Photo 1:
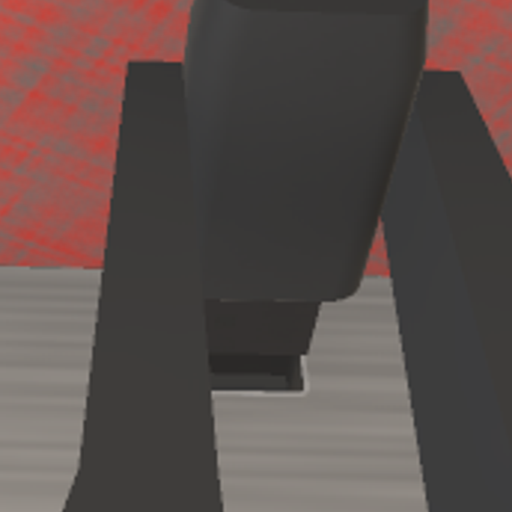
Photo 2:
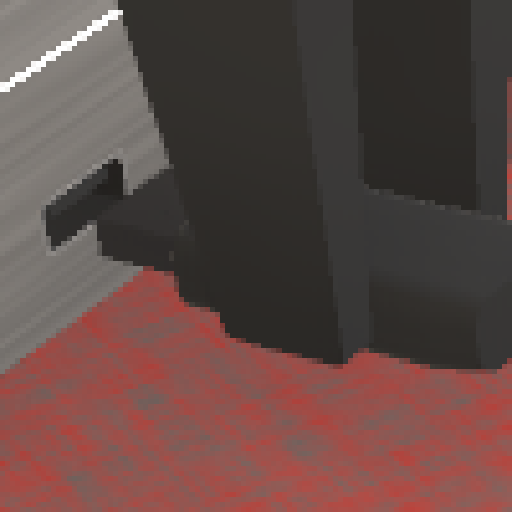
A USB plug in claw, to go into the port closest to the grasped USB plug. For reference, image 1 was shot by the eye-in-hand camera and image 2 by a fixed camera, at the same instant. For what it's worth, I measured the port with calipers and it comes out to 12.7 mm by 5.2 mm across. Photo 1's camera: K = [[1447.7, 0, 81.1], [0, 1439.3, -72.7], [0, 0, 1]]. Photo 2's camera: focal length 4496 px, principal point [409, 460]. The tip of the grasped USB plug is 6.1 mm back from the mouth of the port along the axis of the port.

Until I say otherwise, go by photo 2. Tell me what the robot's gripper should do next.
It's lined up and straight, so guide it straight in.
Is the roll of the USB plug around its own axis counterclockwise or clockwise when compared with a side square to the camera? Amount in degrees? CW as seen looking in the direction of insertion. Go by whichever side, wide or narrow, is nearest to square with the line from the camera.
Counterclockwise, 35 degrees
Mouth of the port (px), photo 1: [238, 367]
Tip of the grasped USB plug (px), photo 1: [243, 335]
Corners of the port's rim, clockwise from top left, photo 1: [174, 343], [299, 346], [304, 392], [176, 389]
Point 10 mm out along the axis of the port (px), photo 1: [250, 310]
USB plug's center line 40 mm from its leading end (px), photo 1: [303, 49]
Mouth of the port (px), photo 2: [85, 202]
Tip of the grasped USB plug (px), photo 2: [133, 211]
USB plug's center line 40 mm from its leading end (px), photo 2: [456, 290]
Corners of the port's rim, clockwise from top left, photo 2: [41, 208], [119, 153], [127, 197], [50, 253]
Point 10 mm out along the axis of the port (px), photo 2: [161, 221]
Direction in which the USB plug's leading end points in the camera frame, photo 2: [-0.81, -0.22, 0.54]
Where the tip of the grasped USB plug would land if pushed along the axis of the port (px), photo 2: [86, 200]
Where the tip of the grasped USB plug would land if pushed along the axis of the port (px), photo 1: [236, 369]
